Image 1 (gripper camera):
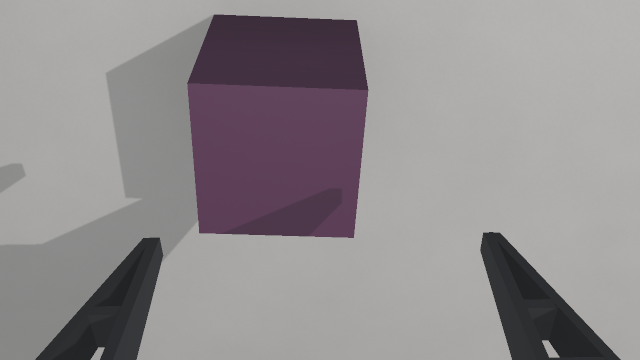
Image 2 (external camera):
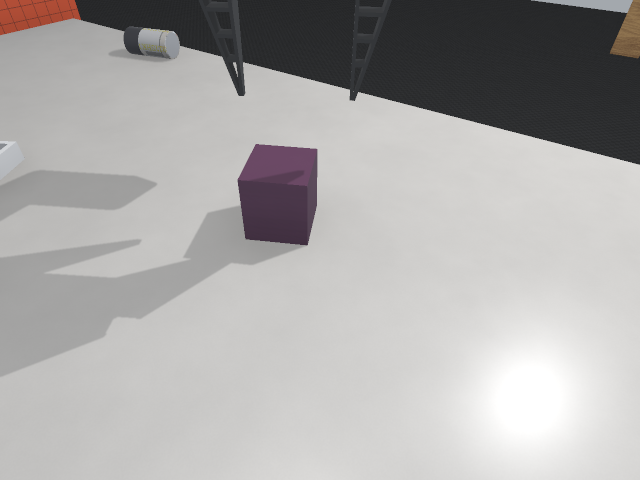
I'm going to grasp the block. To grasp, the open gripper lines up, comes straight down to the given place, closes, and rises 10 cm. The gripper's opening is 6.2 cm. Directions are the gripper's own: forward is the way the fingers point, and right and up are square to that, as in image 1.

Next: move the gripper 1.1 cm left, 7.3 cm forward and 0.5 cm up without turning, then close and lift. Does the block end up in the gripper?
Yes

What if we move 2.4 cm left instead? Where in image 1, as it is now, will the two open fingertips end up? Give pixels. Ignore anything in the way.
(38, 248) and (358, 243)
